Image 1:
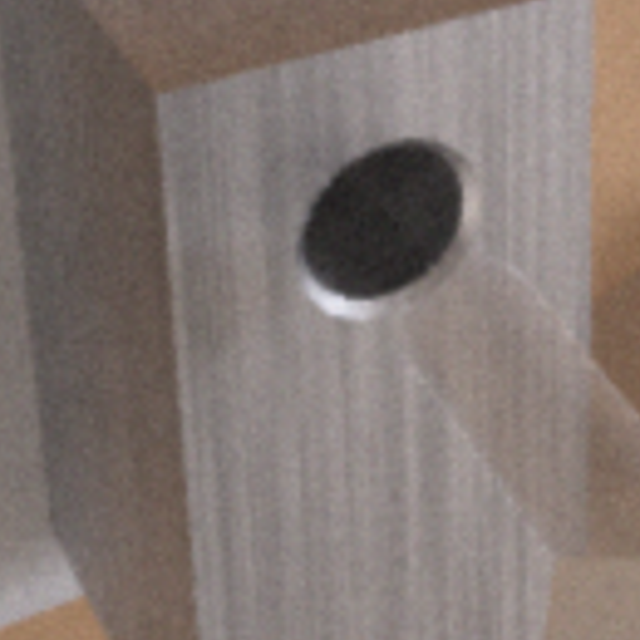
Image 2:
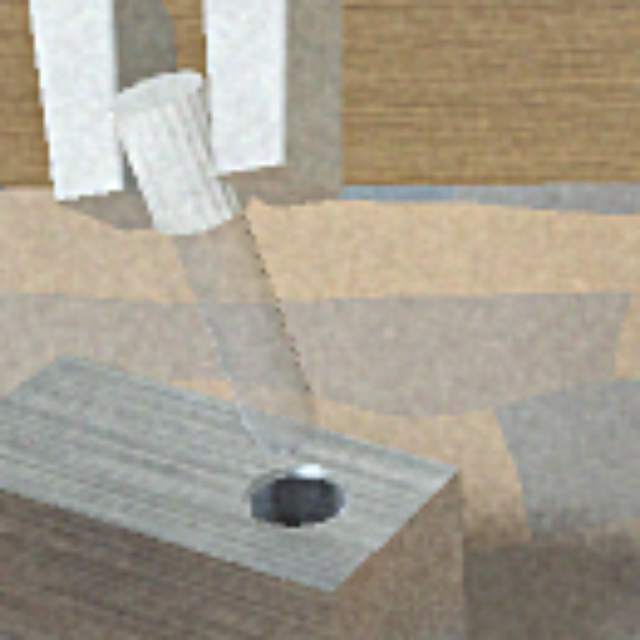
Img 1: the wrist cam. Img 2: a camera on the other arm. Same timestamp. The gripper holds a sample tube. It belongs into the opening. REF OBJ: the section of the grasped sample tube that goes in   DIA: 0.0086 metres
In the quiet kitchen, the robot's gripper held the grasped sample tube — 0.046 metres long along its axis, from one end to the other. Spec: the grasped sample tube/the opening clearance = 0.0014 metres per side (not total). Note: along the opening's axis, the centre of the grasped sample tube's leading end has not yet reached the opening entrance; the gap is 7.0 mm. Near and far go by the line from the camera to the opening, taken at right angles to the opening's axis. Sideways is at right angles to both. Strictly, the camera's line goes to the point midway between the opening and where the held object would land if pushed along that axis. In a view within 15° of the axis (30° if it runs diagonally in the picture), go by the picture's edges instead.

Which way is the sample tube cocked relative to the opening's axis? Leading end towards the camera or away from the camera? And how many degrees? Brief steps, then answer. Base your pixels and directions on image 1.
Leading end at [437, 280]
20 mm back along its center line: [612, 506]
If it were straight, that would be at [593, 453]
The difference has a component of 60.5 px away from the camera
At about 11.81 px/mm, that's 60.5 / 11.81 = 5.1 mm
Its back end leans asin(5.1 / 20) = 15° that way, so its leading end points towards the camera
Answer: towards, 15 deg
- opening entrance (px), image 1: [391, 229]
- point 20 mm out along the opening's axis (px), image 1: [534, 387]
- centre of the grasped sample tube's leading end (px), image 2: [293, 446]
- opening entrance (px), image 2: [297, 495]
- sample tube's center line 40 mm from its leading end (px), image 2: [174, 139]
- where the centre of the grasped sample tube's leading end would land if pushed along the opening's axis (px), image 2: [297, 495]
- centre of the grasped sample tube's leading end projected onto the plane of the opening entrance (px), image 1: [390, 229]
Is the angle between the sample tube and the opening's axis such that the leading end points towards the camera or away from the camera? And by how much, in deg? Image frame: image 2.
towards, 4 deg
